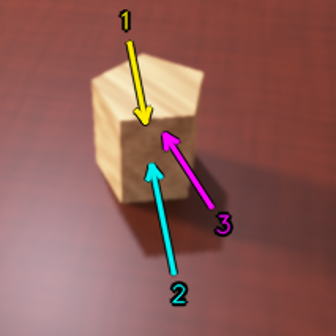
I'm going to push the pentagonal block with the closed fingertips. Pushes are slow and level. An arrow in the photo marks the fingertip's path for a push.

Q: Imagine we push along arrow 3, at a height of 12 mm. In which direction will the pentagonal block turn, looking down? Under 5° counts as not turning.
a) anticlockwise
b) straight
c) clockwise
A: a
